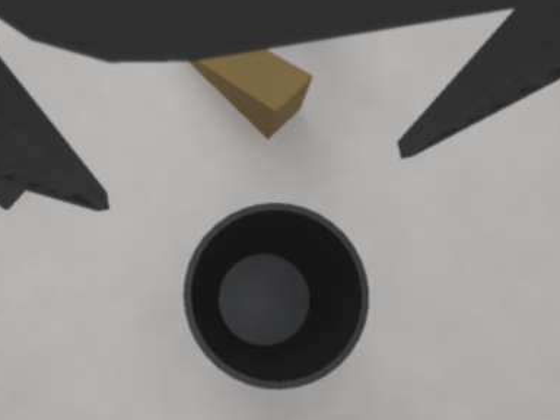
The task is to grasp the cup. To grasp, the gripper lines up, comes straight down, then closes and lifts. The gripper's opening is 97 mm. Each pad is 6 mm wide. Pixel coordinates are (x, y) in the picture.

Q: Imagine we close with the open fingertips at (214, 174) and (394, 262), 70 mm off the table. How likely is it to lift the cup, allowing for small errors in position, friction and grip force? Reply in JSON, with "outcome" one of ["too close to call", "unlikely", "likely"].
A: {"outcome": "unlikely"}
